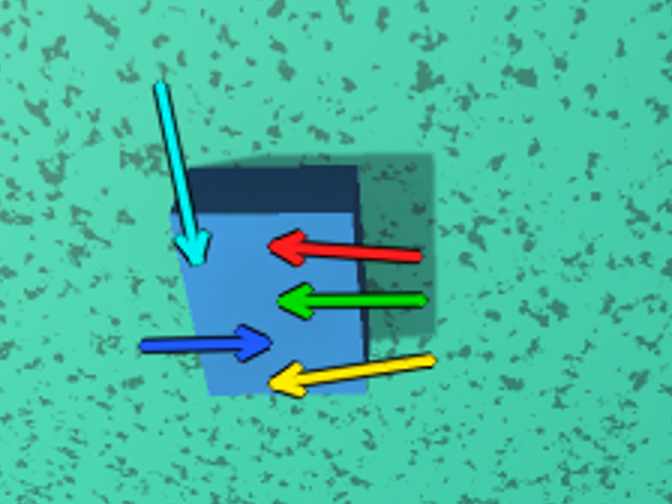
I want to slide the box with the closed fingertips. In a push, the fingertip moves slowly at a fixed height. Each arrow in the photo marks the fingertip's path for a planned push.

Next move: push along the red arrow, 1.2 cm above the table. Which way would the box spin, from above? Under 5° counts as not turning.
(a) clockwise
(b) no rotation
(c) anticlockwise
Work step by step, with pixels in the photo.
The push goes from [417, 256] to [275, 246].
In the photo, it goes mostly left.
The center of mass is at [280, 284]. Projected to the push's height, it's at [281, 279].
The push's line passes above the center of mass.
Pushing left, above the center of mass, turns it counterclockwise.
Answer: c
